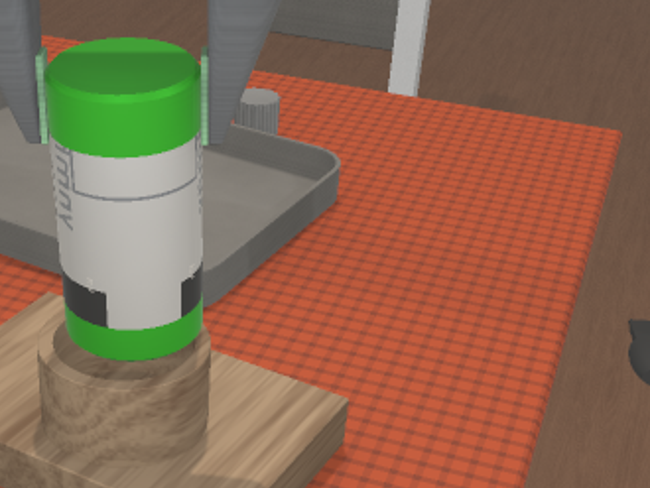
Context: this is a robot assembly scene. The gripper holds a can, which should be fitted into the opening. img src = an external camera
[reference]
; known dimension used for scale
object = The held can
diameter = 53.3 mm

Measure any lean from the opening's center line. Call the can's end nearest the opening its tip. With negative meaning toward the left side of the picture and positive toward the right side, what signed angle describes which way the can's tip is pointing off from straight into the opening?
+2°
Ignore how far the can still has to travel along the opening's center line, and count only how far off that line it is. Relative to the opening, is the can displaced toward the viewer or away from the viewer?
Away from the viewer
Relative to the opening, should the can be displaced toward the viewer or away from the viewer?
Toward the viewer
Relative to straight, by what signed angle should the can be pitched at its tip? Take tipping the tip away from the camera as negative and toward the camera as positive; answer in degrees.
+2°
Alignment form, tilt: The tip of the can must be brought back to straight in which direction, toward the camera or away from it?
The tip must be brought back 2° toward the camera.
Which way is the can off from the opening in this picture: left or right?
right
